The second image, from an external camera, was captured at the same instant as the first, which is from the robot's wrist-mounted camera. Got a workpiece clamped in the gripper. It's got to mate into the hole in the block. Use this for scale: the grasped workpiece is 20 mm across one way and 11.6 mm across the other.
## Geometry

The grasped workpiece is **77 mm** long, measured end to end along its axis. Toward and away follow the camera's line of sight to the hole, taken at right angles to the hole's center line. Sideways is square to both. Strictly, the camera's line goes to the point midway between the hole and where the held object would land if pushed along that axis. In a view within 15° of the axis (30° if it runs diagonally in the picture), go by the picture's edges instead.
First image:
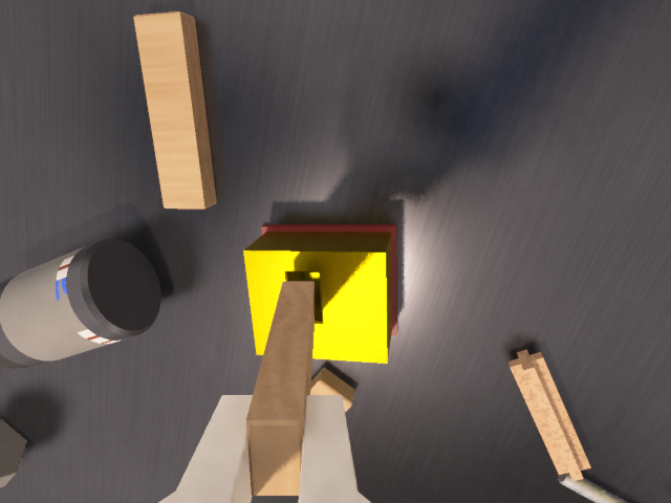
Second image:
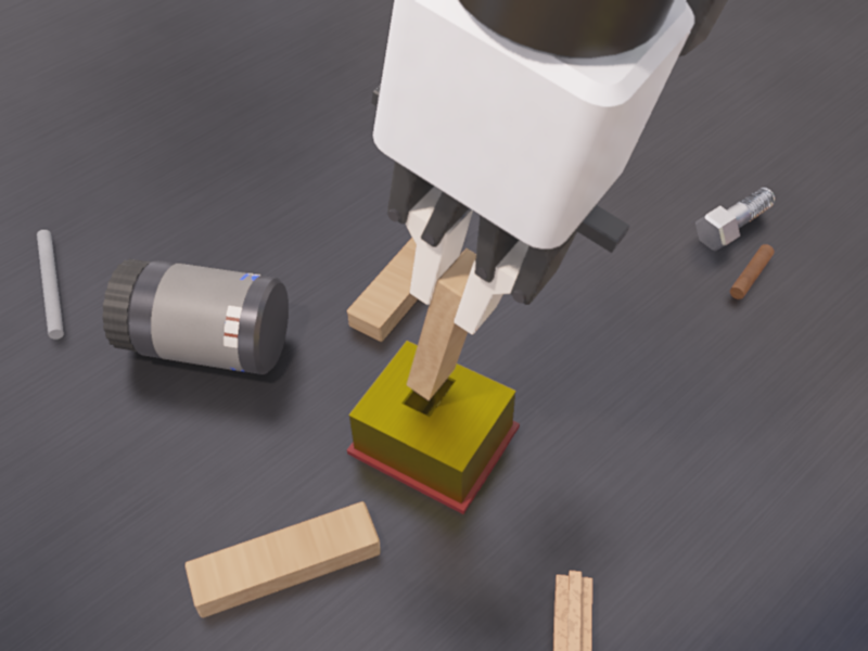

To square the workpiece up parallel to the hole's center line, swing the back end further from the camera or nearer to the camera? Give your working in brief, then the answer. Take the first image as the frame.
Tip at (298, 305)
50 mm back along its center line: (287, 384)
If it were straight, that would be at (250, 384)
The difference has a component of 17.2 px nearer to the camera
At about 2.93 px/mm, that's 17.2 / 2.93 = 5.9 mm
Its back end leans asin(5.9 / 50) = 7° that way, so its tip points further from the camera
So: Further
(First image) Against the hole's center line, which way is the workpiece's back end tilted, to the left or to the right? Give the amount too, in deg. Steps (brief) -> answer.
Tip at (298, 305)
50 mm back along its center line: (287, 384)
If it were straight, that would be at (250, 384)
The difference has a component of 31.2 px to the right
At about 3.68 px/mm, that's 31.2 / 3.68 = 8.5 mm
Its back end leans asin(8.5 / 50) = 10° that way, so its tip points to the left
So: Right, 10 deg
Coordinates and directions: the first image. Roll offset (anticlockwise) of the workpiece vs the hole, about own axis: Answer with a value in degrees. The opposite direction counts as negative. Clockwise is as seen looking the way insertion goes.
-3
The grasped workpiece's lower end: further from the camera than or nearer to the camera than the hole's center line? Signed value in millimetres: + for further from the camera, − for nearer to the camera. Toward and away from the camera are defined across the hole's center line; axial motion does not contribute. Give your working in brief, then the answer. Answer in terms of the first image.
The first image: tip at (298, 305), hole at (304, 297)
The second image: tip at (430, 377), hole at (428, 391)
Let g be the gap along the axis, d the offset away from the first image's camera, and s the offset to the right in the first image
s ≈ -0.3 mm
In the first image it looks 3.4 mm out along the axis: 0.49 g + 0.87 d = 3.4
In the second image it looks 6.0 mm out along the axis: 0.58 g - 0.34 d - 0.74 s = 6.0
Solving: g = 9.2 mm, d = -1.3 mm
So: -1.3
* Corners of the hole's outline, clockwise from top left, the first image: (286, 272), (318, 273), (321, 322), (291, 321)
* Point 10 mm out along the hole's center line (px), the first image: (297, 308)
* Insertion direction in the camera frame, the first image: [0.21, -0.33, 0.92]
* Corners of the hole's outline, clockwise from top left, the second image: (428, 368), (453, 380), (429, 415), (403, 403)
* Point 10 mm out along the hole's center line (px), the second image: (428, 378)
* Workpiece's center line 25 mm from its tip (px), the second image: (440, 347)
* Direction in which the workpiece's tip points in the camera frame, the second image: [-0.16, 0.54, 0.82]
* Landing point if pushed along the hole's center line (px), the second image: (430, 390)
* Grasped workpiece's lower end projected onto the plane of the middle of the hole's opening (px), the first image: (305, 295)
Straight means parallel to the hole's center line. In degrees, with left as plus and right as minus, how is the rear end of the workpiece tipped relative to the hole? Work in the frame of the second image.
-10°
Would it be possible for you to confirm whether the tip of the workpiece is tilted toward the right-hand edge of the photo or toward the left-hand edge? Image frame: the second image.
It is tilted toward the left-hand edge.
